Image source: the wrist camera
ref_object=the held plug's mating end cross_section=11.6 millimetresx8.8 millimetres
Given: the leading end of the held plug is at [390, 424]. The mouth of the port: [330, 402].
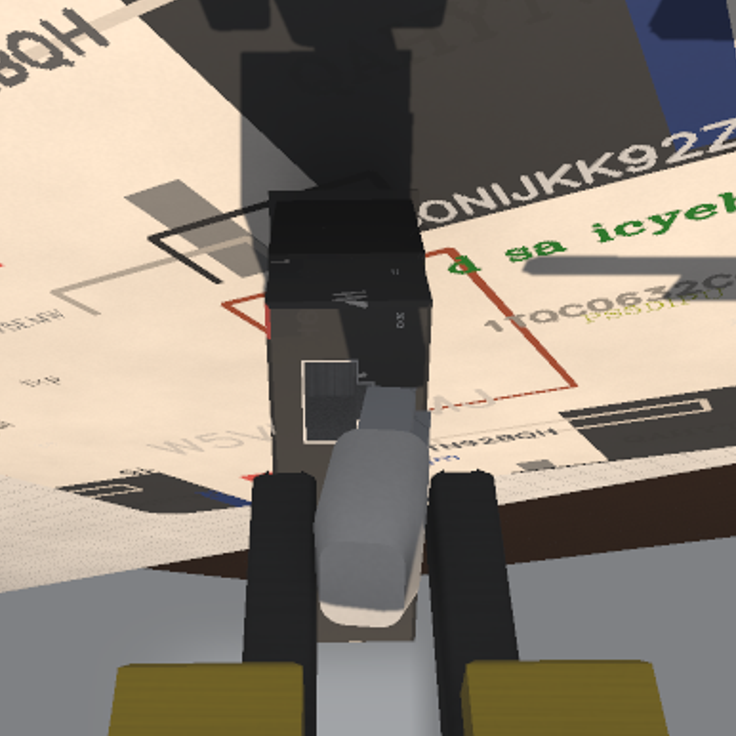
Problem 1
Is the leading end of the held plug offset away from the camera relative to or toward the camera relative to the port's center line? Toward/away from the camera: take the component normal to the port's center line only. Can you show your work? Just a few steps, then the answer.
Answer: Leading end at [390, 424], port at [330, 402]
Gap along the axis ≈ 4.3 mm
Pushed straight in, it lands at [389, 410]
Its miss has a component of 11.7 px away from the camera
Scale that way ≈ 6.38 px/mm
Offset = 11.7 / 6.38 = 1.8 mm
Answer: away
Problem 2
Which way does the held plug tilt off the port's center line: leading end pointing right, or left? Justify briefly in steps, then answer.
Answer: Leading end at [390, 424]
30 mm back along its center line: [368, 546]
If it were straight, that would be at [404, 547]
The difference has a component of 35.5 px left
At about 8.81 px/mm, that's 35.5 / 8.81 = 4.0 mm
Its rear end leans asin(4.0 / 30) = 8° that way, so its leading end points right
Answer: right
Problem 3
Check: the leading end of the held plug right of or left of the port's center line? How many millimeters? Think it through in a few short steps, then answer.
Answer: Leading end at [390, 424], port at [330, 402]
Gap along the axis ≈ 4.3 mm
Pushed straight in, it lands at [389, 410]
Its miss has a component of 58.2 px right
Scale that way ≈ 7.04 px/mm
Offset = 58.2 / 7.04 = 8.3 mm
Answer: right, 8.3 mm
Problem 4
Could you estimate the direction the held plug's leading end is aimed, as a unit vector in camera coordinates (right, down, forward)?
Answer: [0.14, -0.57, 0.81]
